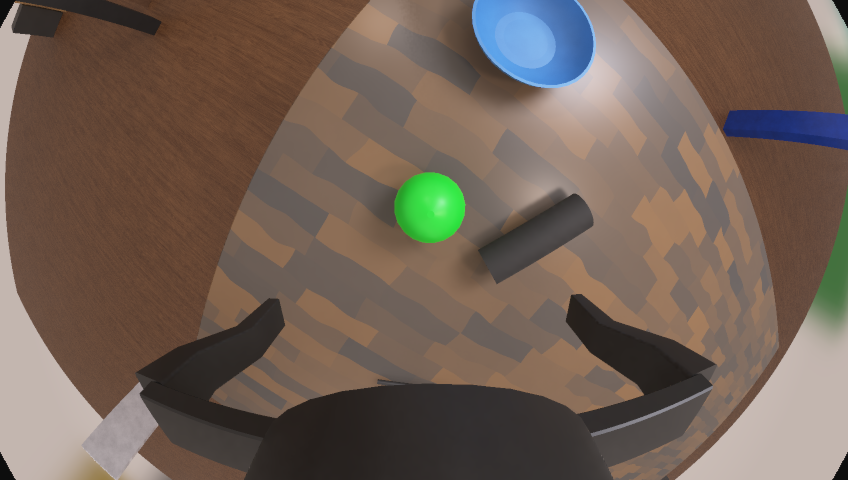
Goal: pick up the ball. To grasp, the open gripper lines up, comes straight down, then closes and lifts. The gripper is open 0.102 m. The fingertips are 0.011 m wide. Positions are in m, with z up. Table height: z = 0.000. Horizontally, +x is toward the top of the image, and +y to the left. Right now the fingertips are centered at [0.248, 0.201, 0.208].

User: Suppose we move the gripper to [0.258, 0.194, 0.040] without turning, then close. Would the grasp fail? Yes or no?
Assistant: No

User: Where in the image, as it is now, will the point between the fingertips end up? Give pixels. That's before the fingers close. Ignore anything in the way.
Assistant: [432, 203]

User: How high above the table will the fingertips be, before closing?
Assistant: 0.040 m
